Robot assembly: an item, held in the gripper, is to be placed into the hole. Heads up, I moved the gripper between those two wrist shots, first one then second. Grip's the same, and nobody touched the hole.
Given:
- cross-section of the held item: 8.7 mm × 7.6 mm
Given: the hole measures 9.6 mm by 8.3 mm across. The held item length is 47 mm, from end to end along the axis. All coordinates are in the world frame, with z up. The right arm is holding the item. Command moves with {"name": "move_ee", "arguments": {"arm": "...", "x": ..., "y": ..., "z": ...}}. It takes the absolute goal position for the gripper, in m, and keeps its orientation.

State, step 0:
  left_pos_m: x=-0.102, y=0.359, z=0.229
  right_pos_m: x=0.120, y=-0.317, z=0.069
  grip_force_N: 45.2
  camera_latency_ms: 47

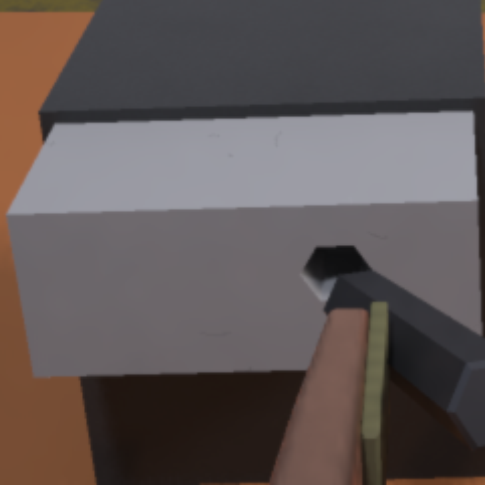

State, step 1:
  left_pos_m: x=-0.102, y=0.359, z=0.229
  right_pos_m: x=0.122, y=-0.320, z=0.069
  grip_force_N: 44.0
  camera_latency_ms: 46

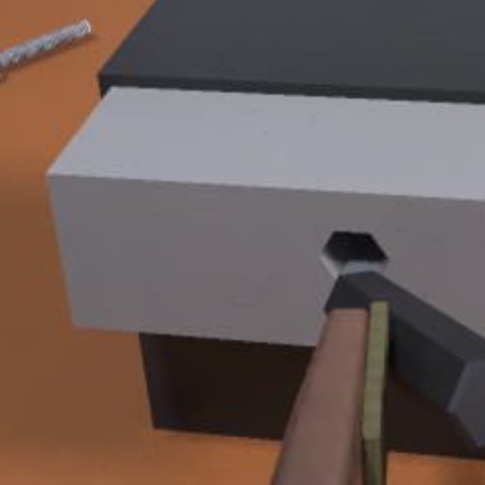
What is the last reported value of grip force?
44.0 N
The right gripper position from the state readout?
x=0.122, y=-0.320, z=0.069
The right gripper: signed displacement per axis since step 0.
x=0.002, y=-0.003, z=0.000
